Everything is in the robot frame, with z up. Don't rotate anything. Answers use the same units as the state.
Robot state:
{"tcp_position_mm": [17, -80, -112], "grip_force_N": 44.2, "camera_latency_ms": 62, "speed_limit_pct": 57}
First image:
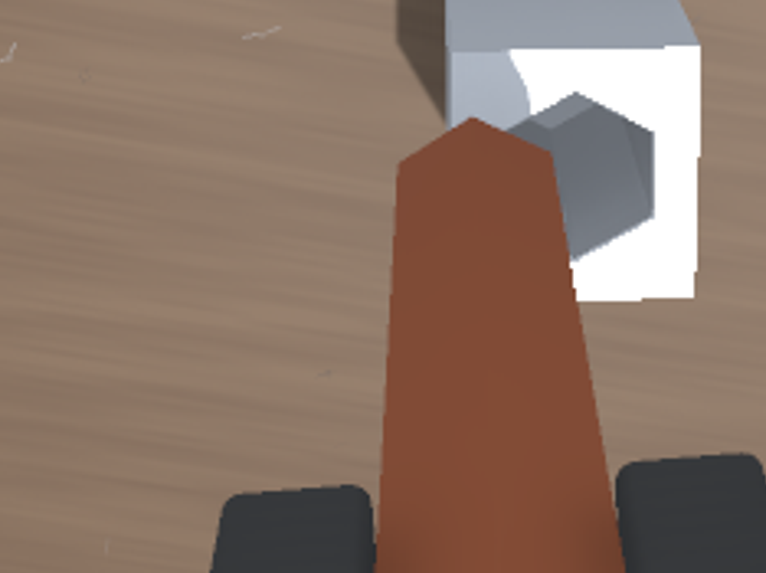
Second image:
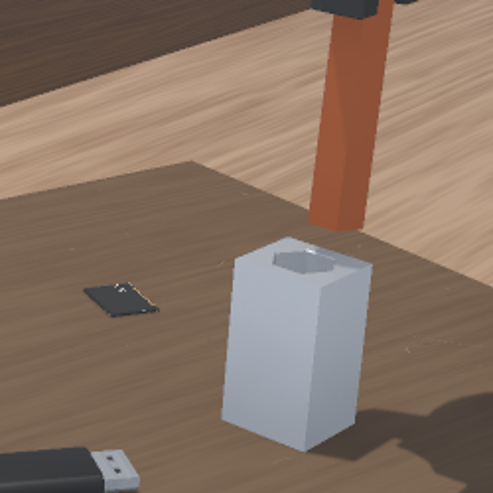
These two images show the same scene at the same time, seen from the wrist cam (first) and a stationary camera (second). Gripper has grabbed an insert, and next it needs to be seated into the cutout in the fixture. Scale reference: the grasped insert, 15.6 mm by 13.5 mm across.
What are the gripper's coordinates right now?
[17, -80, -112]
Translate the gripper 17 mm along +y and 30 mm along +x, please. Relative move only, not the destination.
[30, 17, 0]
